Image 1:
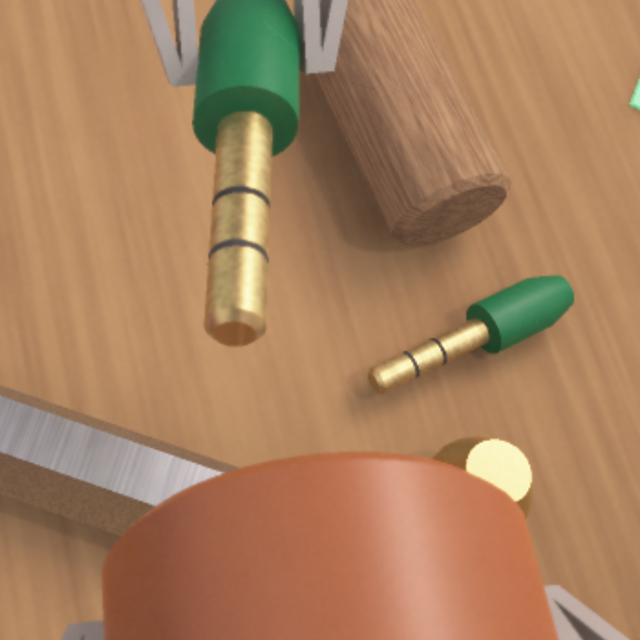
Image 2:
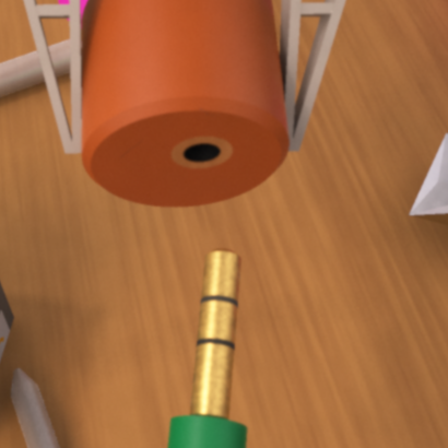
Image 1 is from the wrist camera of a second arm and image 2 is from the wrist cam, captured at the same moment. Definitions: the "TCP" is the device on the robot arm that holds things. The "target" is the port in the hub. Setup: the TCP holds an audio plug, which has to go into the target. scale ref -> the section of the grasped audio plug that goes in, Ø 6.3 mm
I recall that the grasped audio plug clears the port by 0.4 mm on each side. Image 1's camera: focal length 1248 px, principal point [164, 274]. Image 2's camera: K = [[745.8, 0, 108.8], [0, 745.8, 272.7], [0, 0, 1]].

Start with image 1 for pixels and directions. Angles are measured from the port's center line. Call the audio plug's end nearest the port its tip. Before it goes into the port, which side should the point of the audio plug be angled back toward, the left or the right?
It should be angled back toward the right.
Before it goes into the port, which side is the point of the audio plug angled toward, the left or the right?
It's angled toward the left.
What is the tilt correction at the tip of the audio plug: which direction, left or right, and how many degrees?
Right, 9°
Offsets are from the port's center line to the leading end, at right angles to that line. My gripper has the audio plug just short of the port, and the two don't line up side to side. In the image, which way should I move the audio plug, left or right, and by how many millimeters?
Right, 2 mm
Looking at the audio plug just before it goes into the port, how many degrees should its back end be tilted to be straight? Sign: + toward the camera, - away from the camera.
+2°
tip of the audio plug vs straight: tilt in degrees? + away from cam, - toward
-2°
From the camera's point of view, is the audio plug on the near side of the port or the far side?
The near side.
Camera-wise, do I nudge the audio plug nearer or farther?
farther
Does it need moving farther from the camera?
Yes.
